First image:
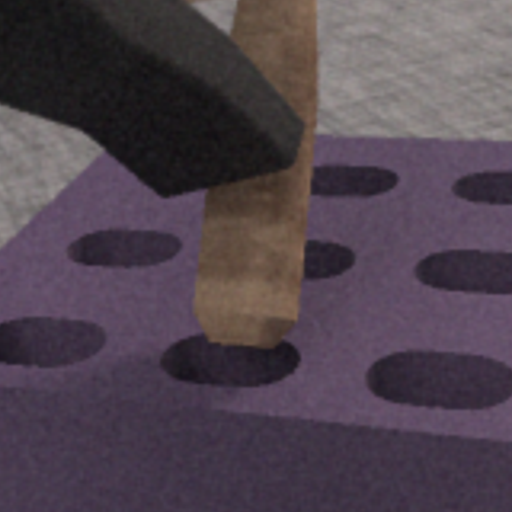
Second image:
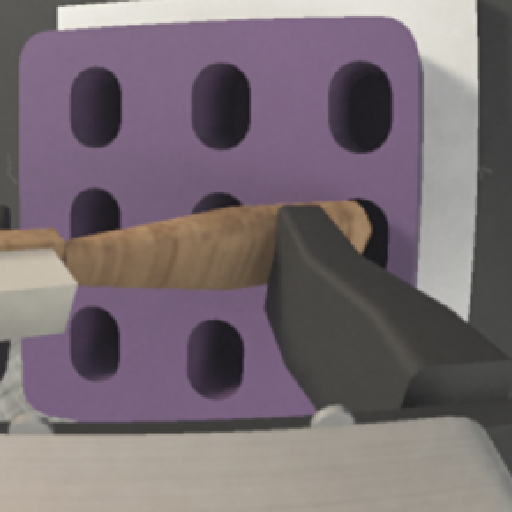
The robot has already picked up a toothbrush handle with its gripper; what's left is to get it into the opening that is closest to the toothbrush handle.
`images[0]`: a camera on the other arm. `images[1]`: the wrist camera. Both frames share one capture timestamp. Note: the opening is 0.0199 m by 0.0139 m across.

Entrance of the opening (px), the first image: [229, 359]
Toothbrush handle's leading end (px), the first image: [241, 345]
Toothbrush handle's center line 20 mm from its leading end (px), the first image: [256, 202]
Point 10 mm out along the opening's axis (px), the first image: [222, 294]
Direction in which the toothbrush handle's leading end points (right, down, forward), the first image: [-0.11, 0.98, -0.16]
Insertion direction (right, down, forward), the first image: [0.11, 0.92, 0.37]
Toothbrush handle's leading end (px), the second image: [356, 236]
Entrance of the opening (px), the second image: [357, 244]
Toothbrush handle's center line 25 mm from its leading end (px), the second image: [271, 244]
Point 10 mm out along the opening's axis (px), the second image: [351, 250]
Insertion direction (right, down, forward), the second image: [0.47, -0.08, 0.88]
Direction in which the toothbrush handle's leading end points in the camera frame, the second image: [0.88, -0.04, 0.47]
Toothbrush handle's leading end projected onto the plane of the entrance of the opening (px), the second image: [357, 235]
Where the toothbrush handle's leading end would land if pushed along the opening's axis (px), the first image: [242, 360]

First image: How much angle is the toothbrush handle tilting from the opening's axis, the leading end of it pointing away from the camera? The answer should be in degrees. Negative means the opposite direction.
-32

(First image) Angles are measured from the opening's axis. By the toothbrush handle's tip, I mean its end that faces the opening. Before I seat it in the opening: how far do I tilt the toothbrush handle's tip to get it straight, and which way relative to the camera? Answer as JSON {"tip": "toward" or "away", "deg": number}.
{"tip": "away", "deg": 32}

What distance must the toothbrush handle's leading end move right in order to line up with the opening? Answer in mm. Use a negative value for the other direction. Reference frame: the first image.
-1.8

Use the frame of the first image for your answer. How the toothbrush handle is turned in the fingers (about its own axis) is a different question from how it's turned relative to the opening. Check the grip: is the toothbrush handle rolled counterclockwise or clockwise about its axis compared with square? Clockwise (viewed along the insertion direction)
Clockwise

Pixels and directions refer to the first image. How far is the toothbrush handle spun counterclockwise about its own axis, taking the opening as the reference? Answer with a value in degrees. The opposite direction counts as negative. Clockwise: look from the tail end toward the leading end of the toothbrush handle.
-27

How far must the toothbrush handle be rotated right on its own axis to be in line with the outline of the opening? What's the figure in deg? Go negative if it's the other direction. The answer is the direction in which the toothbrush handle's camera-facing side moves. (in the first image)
+27

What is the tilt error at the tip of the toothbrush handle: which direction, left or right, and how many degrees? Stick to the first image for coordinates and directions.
Left, 12°

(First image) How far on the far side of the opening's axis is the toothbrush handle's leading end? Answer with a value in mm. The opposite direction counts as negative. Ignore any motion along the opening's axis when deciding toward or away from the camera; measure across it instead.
-0.7
